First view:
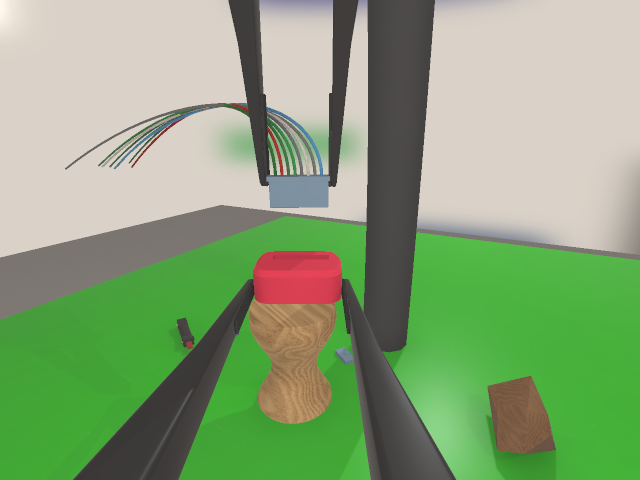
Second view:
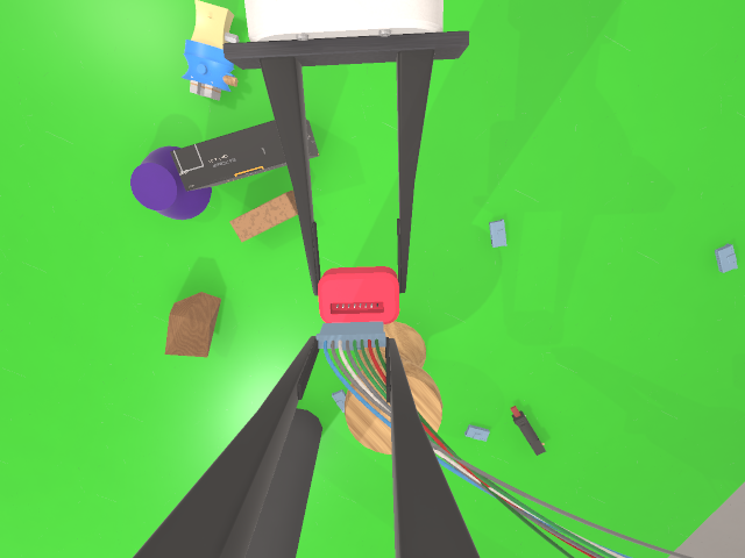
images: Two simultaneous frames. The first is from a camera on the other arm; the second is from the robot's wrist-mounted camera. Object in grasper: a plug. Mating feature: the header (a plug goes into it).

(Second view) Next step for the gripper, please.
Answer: It's lined up and straight, so push it straight in.

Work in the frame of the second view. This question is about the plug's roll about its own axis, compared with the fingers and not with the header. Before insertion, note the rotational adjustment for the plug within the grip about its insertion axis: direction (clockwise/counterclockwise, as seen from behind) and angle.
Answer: Clockwise, 3°

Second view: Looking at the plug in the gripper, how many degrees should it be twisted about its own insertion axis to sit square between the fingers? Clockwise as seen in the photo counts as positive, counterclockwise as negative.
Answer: 3°
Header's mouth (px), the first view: [300, 257]
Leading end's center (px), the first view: [299, 206]
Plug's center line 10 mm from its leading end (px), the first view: [298, 185]
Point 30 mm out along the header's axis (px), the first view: [299, 197]
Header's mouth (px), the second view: [357, 308]
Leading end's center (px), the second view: [353, 327]
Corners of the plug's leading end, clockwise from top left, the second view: [322, 322], [383, 321], [383, 332], [323, 334]
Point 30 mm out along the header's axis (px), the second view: [352, 331]
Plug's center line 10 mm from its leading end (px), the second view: [351, 336]
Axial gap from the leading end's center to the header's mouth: 25.9 mm
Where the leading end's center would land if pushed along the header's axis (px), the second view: [356, 307]
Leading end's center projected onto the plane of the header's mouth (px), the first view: [300, 257]
